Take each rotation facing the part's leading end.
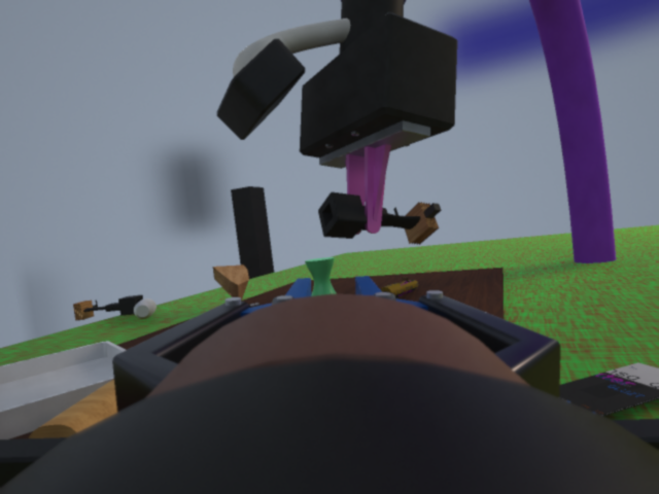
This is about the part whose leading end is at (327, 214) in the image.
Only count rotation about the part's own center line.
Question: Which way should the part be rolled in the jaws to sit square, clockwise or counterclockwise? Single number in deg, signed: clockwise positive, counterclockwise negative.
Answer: 29
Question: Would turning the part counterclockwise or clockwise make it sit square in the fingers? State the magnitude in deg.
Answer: 29° clockwise
